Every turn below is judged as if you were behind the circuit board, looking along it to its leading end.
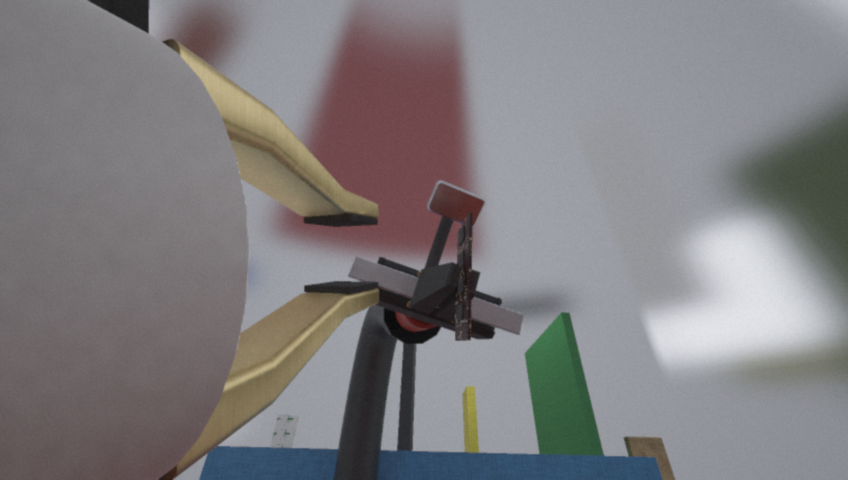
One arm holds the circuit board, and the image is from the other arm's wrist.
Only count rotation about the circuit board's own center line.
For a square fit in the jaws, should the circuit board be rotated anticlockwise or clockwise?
anticlockwise
